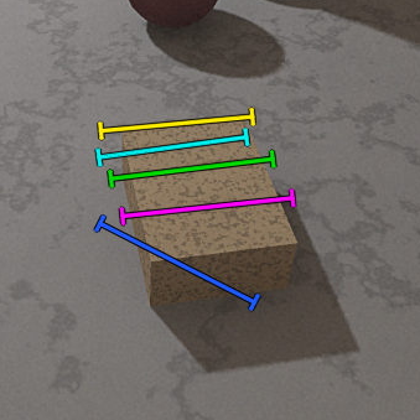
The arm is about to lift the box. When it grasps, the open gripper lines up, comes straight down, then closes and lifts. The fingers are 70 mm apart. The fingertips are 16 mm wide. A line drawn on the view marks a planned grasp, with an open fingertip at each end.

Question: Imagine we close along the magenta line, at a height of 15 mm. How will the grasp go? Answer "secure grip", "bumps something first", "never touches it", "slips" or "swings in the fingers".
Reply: secure grip
